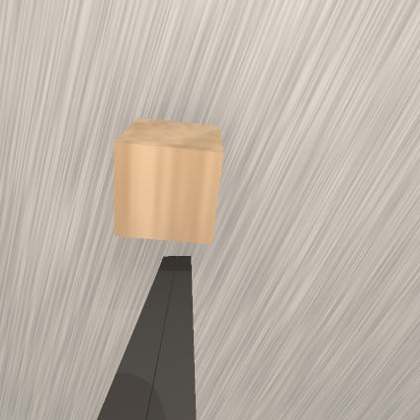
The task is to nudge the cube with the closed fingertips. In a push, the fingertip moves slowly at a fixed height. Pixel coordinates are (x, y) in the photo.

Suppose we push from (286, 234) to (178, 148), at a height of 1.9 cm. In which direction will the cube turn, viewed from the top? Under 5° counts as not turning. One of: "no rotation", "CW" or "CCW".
CCW
